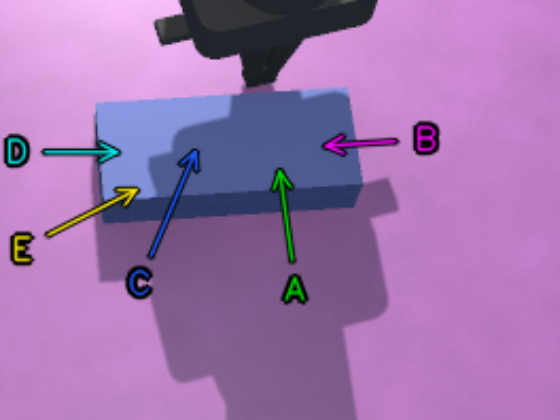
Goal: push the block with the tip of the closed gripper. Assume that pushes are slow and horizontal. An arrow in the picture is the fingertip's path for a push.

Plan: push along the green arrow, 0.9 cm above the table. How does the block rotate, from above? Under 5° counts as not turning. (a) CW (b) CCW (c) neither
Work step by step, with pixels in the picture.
The push goes from [292, 260] to [279, 171].
In the picture, it goes mostly up.
The center of mass is at [225, 155]. Projected to the push's height, it's at [224, 160].
The push's line passes right of the center of mass.
Pushing up, right of the center of mass, turns it counterclockwise.
Answer: b
